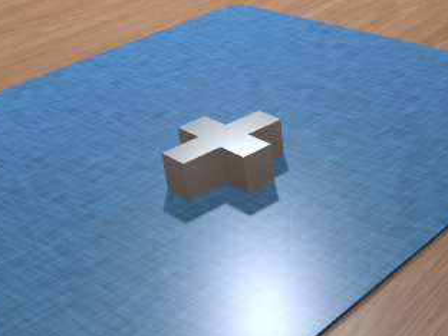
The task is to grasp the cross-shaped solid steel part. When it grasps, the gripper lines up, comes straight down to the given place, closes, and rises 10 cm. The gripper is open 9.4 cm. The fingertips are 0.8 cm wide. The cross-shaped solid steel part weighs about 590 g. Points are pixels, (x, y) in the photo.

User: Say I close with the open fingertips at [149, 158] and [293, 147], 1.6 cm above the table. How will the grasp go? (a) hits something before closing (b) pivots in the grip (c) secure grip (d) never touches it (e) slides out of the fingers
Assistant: c
